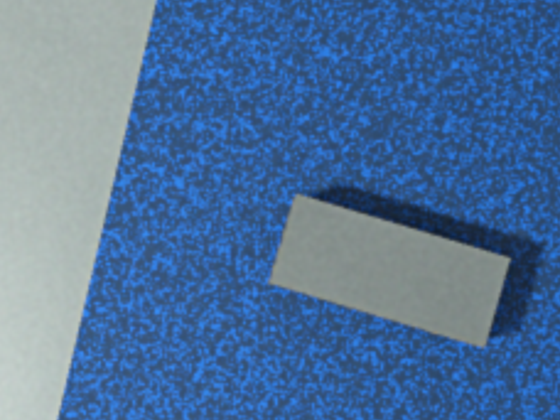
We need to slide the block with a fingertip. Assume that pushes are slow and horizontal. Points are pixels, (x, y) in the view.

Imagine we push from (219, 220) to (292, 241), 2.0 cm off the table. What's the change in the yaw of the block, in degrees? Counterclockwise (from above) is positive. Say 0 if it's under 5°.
0
